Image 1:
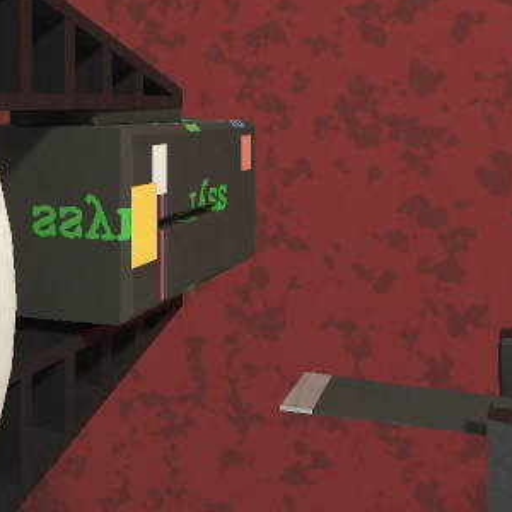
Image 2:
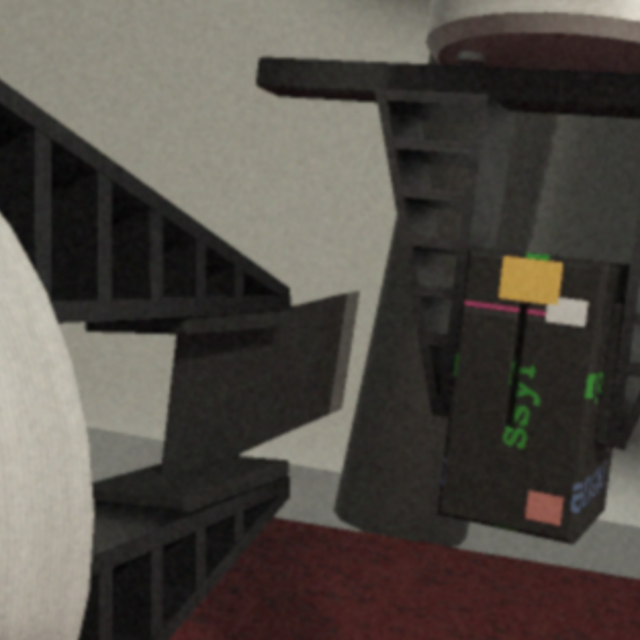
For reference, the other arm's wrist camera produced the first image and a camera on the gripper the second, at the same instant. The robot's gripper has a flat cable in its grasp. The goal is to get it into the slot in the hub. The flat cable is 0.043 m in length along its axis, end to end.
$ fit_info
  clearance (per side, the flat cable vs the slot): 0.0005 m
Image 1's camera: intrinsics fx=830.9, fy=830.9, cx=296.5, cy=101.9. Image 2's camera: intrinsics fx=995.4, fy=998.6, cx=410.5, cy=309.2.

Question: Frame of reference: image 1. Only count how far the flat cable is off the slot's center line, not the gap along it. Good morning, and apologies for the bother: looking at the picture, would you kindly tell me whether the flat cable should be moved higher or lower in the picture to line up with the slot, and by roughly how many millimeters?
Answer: Higher, by 22.0 mm
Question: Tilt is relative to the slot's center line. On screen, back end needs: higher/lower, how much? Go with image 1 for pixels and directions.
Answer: Higher, 2°
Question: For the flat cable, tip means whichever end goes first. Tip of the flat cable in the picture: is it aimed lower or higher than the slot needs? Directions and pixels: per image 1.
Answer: higher
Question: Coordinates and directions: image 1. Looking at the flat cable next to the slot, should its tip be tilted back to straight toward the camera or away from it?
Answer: Its tip should be tilted back away from the camera.
